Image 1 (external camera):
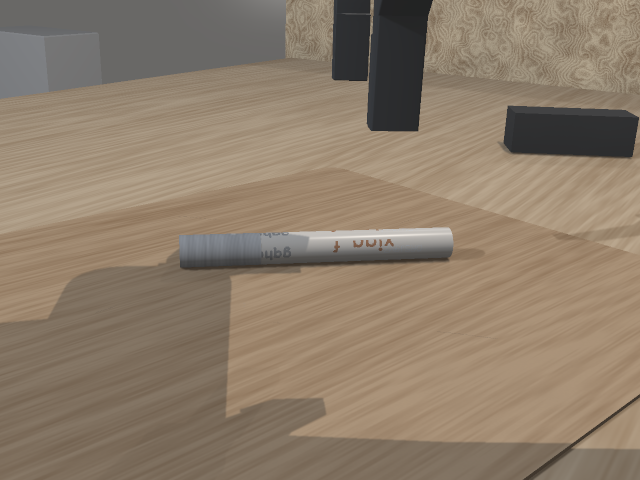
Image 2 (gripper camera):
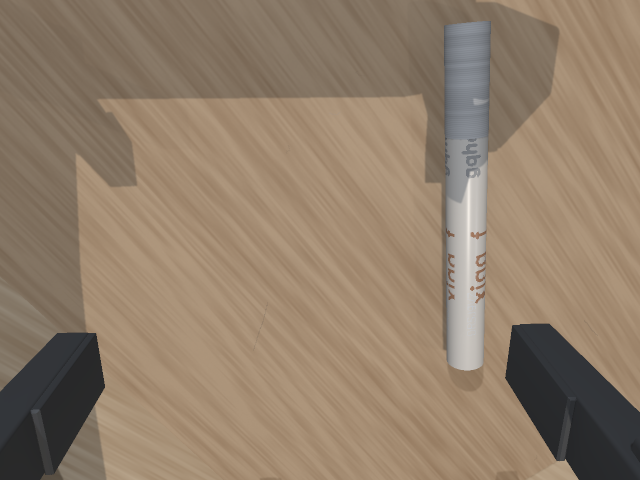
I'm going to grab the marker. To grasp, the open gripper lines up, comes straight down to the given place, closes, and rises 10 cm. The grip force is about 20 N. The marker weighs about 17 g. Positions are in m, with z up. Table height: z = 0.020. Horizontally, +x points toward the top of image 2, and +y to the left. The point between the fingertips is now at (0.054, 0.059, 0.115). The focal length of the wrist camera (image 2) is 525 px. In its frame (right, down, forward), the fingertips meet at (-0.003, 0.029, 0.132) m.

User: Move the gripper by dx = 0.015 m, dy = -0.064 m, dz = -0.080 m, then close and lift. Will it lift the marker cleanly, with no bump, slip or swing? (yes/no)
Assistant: no
